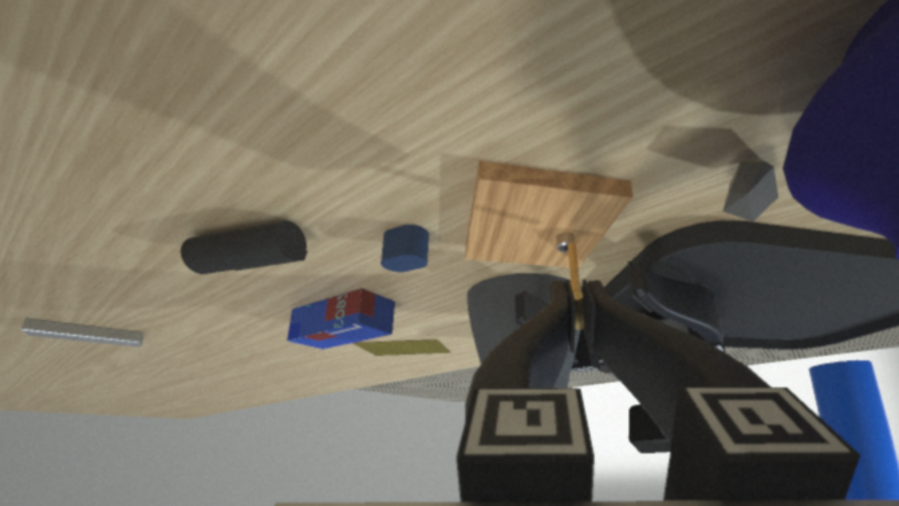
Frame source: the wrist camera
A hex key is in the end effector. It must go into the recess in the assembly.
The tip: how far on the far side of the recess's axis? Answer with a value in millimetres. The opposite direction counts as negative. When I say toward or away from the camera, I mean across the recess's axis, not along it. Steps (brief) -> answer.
Tip at (572, 245), recess at (565, 248)
Gap along the axis ≈ 3.1 mm
Pushed straight in, it lands at (571, 238)
Its miss has a component of 8.9 px closer to the camera
Scale that way ≈ 1.13 px/mm
Offset = 8.9 / 1.13 = 7.9 mm
Answer: -7.9
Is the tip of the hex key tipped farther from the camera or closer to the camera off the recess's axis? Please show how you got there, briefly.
If it were straight, the hex key would be seen about 62° from end-on
It's seen about 41° from end-on
Its tail end leans 62 - 41 = 21° closer to the camera, so its tip points farther from the camera
Answer: Farther
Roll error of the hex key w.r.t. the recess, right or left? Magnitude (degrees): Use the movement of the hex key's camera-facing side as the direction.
Hard to tell from this view: probably between 36° left and 30° right. I'd look again from closer, or from another side.
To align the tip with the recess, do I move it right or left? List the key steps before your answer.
Tip at (572, 245), recess at (565, 248)
Gap along the axis ≈ 3.1 mm
Pushed straight in, it lands at (571, 238)
Its miss has a component of 6.2 px right
Scale that way ≈ 2.35 px/mm
Offset = 6.2 / 2.35 = 2.6 mm
Answer: Left
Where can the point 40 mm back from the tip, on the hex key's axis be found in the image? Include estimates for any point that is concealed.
(578, 320)
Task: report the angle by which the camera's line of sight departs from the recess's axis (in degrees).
62°
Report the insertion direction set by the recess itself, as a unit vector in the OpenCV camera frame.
[-0.02, -0.95, 0.31]
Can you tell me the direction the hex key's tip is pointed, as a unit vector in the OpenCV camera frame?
[0.00, -0.78, 0.63]
